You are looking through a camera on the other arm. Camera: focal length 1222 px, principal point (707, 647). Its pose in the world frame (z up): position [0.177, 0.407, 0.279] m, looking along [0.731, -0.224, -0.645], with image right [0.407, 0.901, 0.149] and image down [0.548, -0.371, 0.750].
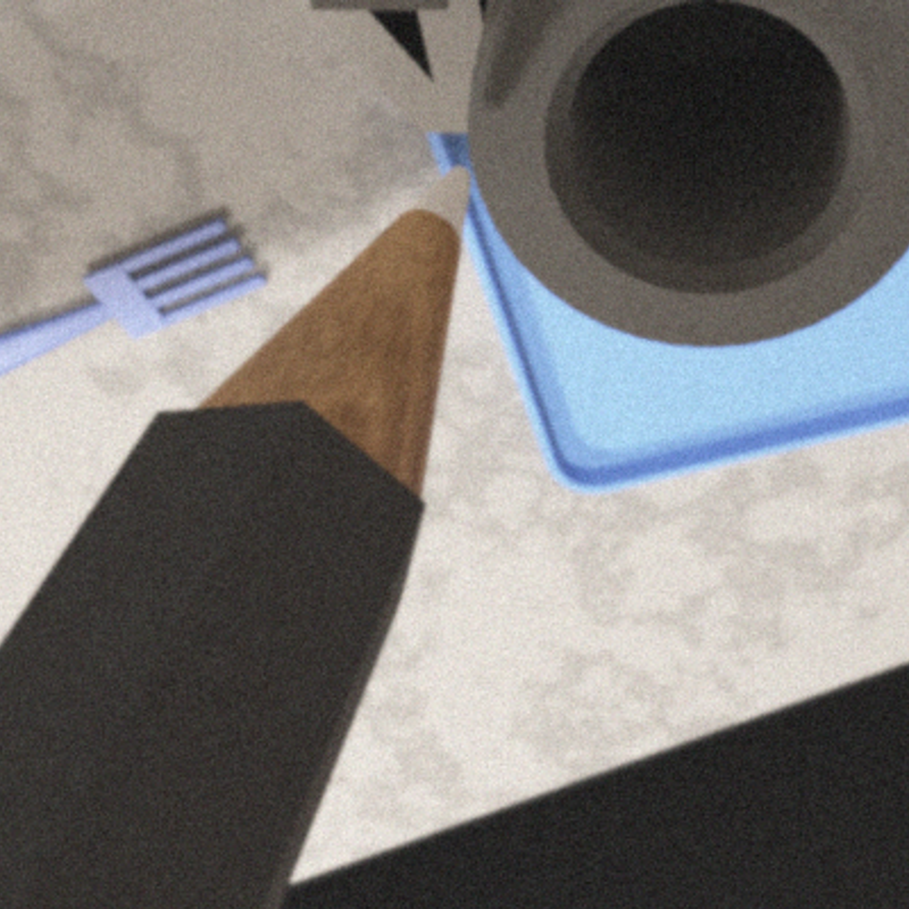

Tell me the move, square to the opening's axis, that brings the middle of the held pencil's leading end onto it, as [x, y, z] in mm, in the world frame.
[4.7, 9.5, 1.5]

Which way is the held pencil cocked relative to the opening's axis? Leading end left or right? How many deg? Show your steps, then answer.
Leading end at (460, 176)
30 mm back along its center line: (180, 718)
If it were straight, that would be at (337, 777)
The difference has a component of 151.6 px left
At about 37.7 px/mm, that's 151.6 / 37.7 = 4.0 mm
Its tail end leans asin(4.0 / 30) = 8° that way, so its leading end points right
So: Right, 8°

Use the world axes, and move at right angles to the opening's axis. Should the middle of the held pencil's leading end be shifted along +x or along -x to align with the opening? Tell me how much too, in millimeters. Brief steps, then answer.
Move right ≈ 10.7 mm, along [0.55, 0.82, 0.13]
Move farther from the camera ≈ -1.4 mm, along [0.83, -0.54, -0.09]
x: 10.7 × 0.55 + -1.4 × 0.83 = 4.7 mm
So: +x, 4.7 mm

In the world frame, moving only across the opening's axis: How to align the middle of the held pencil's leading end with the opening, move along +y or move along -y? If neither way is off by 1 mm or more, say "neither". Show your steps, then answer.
Move right ≈ 10.7 mm, along [0.55, 0.82, 0.13]
Move farther from the camera ≈ -1.4 mm, along [0.83, -0.54, -0.09]
y: 10.7 × 0.82 + -1.4 × -0.54 = 9.5 mm
So: +y

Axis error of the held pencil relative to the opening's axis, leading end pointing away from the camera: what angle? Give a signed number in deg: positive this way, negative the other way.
4

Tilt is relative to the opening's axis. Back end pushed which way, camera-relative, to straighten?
Away from the camera.

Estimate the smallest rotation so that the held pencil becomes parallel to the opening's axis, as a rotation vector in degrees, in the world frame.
[-4, 7, 1]

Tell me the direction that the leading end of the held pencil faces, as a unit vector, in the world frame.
[0.13, 0.23, -0.96]
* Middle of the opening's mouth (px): (709, 157)
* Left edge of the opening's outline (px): (566, 135)
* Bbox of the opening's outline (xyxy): [567, 11, 853, 277]
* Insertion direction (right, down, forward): [-0.01, -0.80, 0.60]
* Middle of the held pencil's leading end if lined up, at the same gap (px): (710, 184)
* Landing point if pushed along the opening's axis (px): (465, 149)
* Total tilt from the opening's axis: 9°
